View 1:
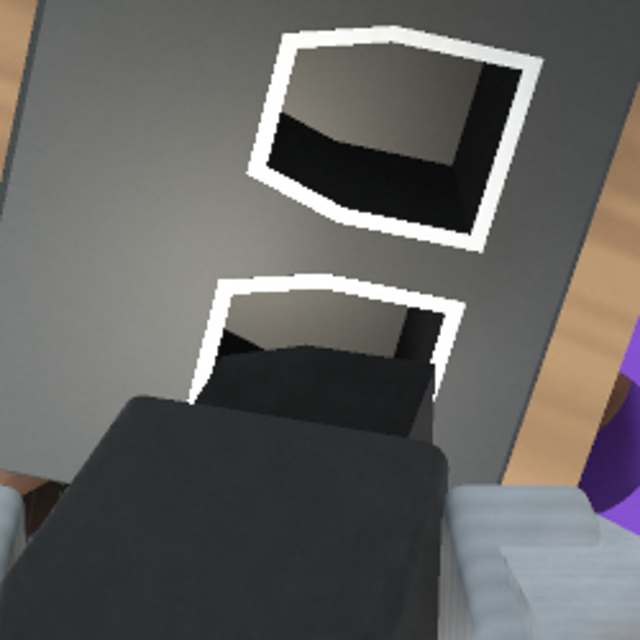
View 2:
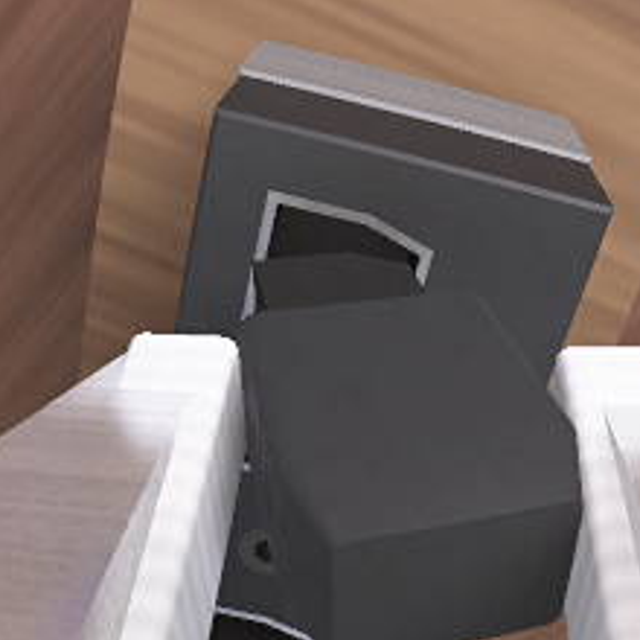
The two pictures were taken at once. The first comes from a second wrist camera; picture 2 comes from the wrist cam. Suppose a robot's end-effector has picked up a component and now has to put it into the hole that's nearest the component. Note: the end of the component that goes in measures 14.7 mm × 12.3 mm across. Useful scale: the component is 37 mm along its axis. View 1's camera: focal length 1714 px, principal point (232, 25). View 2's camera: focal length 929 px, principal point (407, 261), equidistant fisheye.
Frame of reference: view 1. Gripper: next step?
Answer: Tilt the component's tail end 16 deg to the right and 5 deg further from the camera, pivoting on its tip. Twist it 13 deg clockwise, as seen from its tail end. Then guide it straight in.
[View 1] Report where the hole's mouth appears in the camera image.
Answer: (320, 367)
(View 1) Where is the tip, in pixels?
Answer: (325, 427)
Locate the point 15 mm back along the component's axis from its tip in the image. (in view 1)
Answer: (266, 553)
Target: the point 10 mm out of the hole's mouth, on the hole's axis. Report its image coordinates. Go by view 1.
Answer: (327, 448)
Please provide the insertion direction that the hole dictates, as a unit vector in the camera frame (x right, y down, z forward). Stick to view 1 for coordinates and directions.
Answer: [0.00, -0.35, 0.93]
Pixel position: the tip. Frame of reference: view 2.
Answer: (331, 310)
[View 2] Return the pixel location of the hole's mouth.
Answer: (337, 277)
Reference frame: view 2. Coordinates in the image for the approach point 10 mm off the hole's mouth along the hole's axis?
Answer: (329, 322)
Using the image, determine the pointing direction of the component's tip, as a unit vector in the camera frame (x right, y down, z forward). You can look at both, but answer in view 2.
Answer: [-0.28, -0.44, 0.85]
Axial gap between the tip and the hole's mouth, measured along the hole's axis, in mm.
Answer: 7.5 mm
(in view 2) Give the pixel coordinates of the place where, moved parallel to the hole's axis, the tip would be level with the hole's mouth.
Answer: (337, 277)
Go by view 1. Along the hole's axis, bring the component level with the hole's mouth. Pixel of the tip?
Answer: (320, 367)
